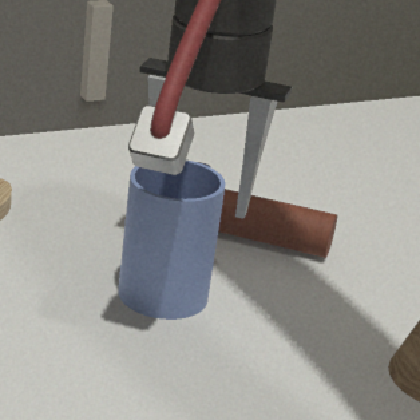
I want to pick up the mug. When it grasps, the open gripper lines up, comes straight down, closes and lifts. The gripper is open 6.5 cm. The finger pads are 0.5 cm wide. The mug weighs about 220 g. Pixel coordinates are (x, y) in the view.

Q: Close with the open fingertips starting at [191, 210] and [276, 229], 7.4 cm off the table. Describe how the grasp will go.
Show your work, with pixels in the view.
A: Way in: clear.
The fingers overlap it by 2.8 cm from their tips.
Width at the pads: 0.7 cm
Once gripped, the pads press on it head-on.
Weight: about 220 g
Center of mass: [172, 241], 3.2 cm horizontally from the middle of where it's gripped
The pads can hold that.
Answer: It's held firmly, and lifts cleanly.
